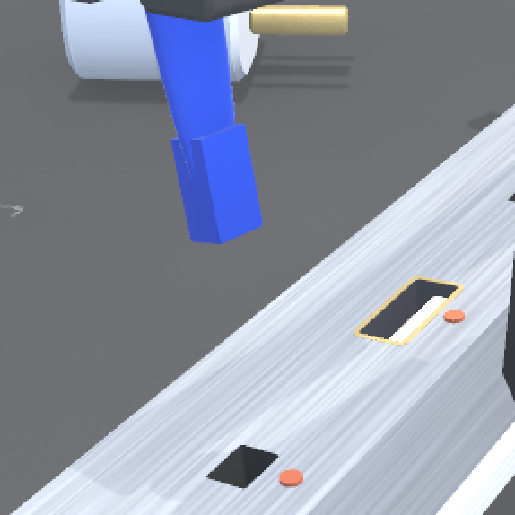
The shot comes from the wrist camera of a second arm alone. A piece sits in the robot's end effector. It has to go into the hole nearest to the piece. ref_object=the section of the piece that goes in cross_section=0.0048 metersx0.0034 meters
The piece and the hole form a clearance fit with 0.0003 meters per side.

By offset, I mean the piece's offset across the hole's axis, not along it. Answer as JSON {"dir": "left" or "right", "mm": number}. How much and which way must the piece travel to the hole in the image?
{"dir": "left", "mm": 1.2}
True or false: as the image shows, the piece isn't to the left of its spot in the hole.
True
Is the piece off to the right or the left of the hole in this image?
The right
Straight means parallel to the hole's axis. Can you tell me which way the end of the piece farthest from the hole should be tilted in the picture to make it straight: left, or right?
Right
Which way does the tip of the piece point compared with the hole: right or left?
Right
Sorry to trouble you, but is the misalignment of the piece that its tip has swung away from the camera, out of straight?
No
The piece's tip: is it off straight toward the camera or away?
Toward, by 10°.
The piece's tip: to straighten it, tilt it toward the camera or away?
Away, by 10°.
